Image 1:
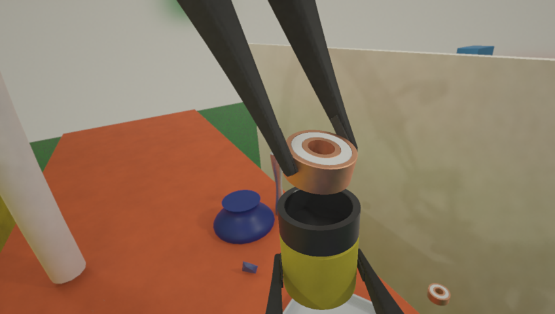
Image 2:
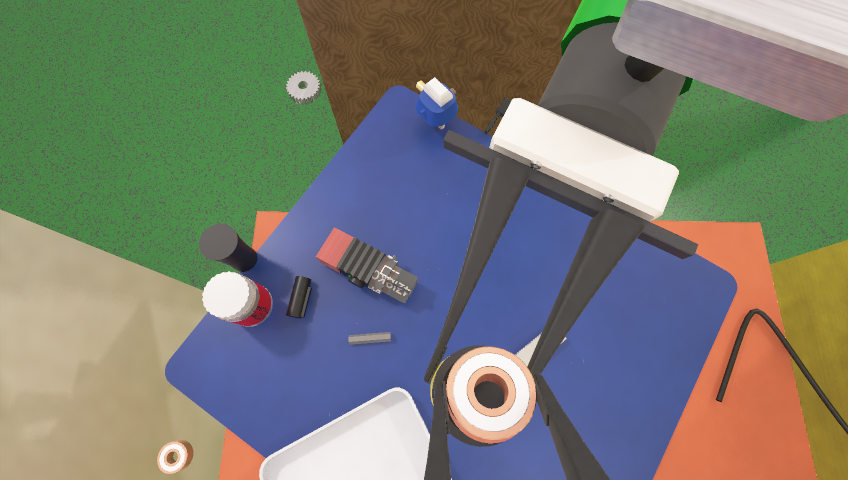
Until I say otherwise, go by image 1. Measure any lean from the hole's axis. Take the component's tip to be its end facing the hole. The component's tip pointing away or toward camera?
away
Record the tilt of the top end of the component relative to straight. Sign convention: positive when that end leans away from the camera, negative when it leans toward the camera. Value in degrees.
-8°
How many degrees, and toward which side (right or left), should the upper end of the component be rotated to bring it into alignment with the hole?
10° to the left
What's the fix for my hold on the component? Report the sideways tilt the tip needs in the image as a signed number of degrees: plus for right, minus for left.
10°
